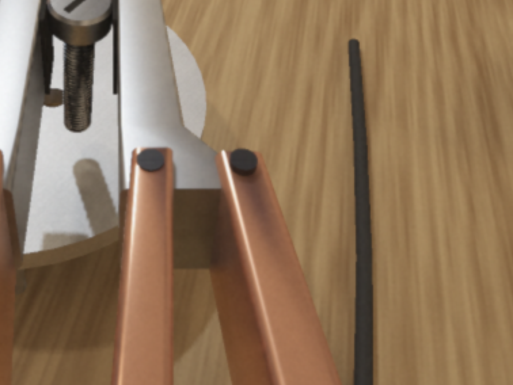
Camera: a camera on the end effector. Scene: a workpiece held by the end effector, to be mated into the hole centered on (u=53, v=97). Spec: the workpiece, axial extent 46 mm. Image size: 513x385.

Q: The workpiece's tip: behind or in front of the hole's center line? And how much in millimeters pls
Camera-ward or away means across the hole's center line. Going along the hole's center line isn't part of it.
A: In front, 19.1 mm
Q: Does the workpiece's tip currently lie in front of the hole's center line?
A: Yes
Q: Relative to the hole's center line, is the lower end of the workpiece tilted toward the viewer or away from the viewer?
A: Away
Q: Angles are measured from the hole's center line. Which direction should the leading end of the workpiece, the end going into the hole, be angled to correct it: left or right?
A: right
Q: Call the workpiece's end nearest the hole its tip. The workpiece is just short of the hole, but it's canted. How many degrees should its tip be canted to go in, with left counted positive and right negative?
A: -2.0°
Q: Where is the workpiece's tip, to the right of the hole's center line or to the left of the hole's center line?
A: Right
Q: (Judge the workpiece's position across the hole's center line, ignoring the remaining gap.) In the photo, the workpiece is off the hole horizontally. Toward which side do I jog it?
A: The left side
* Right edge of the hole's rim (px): [67, 96]
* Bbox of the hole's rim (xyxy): [39, 87, 67, 107]
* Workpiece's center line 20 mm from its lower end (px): [78, 74]
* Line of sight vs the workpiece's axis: 36.1 degrees
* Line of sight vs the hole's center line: 45.4 degrees
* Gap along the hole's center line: 9.0 mm
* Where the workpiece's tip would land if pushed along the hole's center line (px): [77, 143]
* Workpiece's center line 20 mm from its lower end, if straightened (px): [75, 67]
